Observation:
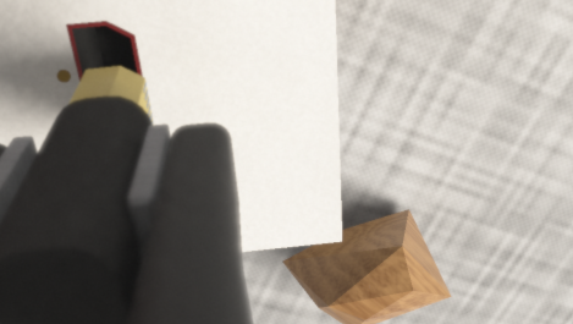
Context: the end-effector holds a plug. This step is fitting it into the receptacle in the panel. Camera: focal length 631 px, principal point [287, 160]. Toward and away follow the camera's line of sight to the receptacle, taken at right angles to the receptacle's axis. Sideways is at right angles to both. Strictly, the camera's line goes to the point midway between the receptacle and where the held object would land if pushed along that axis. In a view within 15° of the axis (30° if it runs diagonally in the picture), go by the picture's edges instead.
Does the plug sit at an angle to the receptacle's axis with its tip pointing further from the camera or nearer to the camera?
Further
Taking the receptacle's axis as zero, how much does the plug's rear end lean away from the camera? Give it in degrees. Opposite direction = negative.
-2
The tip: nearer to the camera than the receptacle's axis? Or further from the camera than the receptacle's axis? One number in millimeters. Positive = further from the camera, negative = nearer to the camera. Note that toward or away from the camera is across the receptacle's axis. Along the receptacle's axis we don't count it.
1.4
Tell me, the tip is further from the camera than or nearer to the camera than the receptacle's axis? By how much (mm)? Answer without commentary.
1.4 mm further
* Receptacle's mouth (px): [109, 71]
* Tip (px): [124, 111]
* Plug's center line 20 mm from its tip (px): [104, 178]
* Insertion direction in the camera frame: [-0.08, -0.48, 0.87]
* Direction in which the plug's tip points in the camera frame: [-0.11, -0.46, 0.88]
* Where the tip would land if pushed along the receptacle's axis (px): [131, 89]
